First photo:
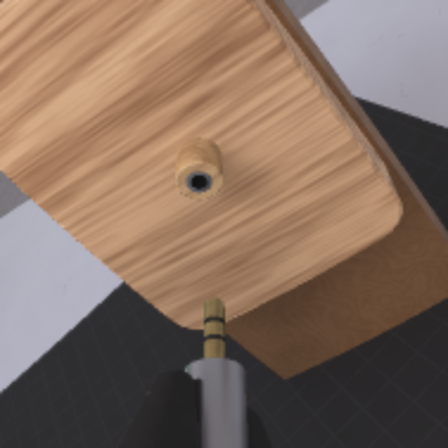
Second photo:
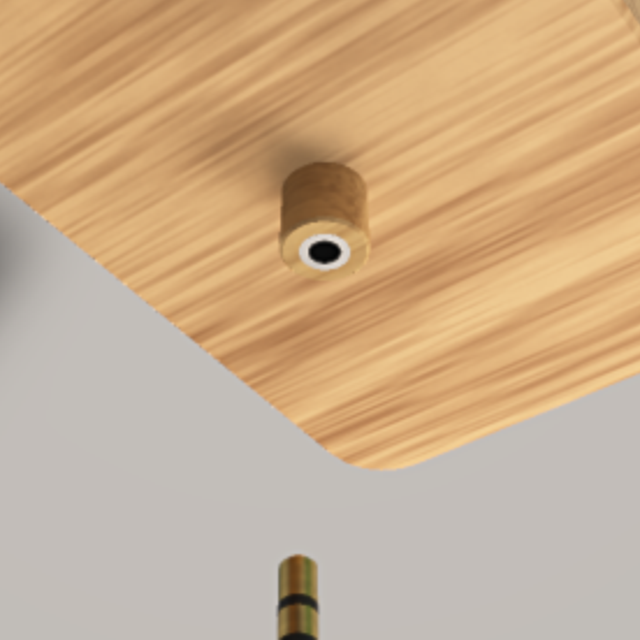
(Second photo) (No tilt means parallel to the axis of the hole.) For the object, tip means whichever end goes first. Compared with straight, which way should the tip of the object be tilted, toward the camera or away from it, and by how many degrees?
Toward the camera, 6°
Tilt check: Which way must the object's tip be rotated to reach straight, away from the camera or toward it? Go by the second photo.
The tip must be rotated 6° toward the camera.
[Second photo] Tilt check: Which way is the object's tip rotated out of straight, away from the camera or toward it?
The tip is rotated 6° away from the camera.
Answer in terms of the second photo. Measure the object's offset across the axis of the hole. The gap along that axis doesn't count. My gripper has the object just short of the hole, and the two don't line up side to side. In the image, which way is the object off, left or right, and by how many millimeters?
Left, 2 mm
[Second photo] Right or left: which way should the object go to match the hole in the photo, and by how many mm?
Right, 2 mm
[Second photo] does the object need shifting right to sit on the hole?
yes
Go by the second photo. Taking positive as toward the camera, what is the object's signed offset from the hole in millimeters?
-2 mm
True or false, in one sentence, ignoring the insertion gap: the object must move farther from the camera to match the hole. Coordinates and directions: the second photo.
False, it must not move farther from the camera.
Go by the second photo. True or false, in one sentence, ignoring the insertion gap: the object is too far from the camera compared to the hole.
True, it is too far from the camera.
